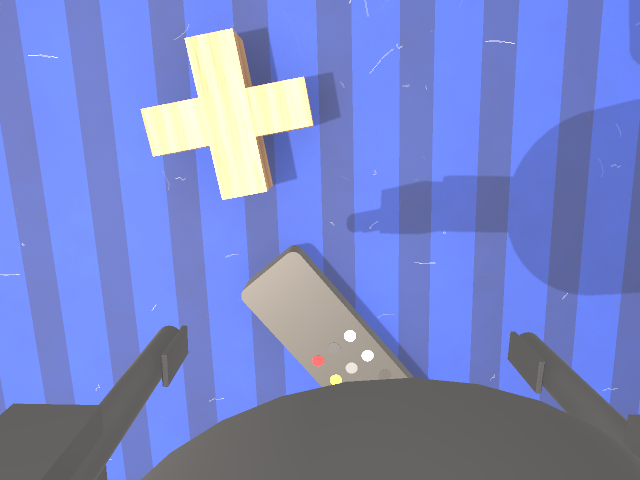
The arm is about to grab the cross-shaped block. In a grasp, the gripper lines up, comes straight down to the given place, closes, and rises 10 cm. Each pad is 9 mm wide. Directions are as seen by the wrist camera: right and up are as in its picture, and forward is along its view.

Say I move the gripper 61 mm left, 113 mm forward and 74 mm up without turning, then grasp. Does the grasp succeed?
Yes
